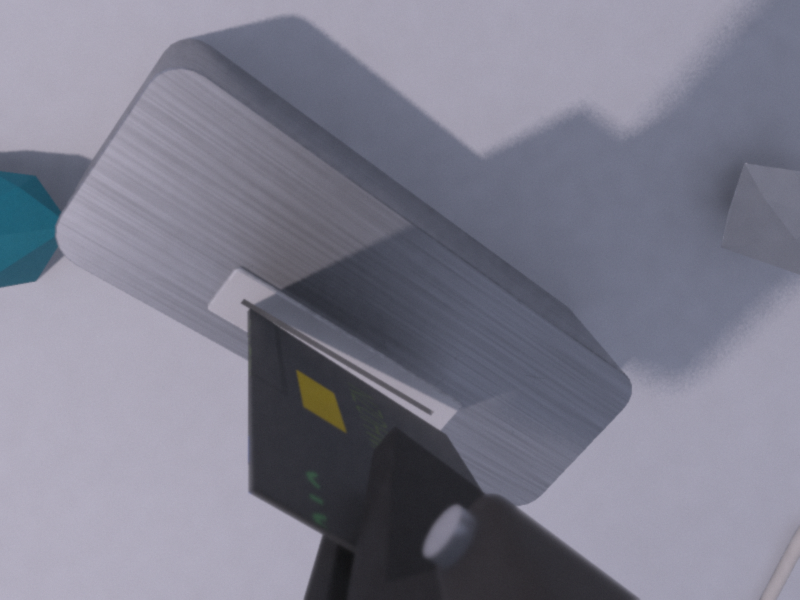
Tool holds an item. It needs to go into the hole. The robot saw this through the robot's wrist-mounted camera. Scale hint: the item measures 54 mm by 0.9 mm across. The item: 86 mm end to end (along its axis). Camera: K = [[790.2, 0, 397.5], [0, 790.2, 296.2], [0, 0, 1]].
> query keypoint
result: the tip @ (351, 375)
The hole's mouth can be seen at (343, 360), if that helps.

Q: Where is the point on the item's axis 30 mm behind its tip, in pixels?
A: (371, 424)
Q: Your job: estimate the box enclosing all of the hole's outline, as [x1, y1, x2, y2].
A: [244, 300, 431, 413]
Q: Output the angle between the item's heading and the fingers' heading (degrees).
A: 14 degrees
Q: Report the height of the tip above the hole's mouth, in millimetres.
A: 5.2 mm
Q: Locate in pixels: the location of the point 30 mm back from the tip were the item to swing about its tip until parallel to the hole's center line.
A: (372, 457)
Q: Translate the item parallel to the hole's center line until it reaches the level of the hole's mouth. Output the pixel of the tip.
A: (348, 363)
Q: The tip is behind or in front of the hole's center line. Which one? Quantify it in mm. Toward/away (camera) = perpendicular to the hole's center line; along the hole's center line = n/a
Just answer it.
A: behind, 1.0 mm
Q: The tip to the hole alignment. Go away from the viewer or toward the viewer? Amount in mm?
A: toward, 1.0 mm
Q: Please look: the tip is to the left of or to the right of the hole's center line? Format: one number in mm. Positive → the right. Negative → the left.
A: 1.0
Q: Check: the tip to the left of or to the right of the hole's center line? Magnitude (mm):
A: right, 1.0 mm
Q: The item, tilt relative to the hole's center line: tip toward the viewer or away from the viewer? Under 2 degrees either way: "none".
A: away
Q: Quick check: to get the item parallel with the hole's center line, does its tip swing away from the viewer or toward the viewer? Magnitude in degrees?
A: toward, 13 degrees
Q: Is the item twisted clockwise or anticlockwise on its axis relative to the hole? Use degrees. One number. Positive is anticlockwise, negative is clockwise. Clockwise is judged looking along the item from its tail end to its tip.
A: 0
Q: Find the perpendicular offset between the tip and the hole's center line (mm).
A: 1.4 mm
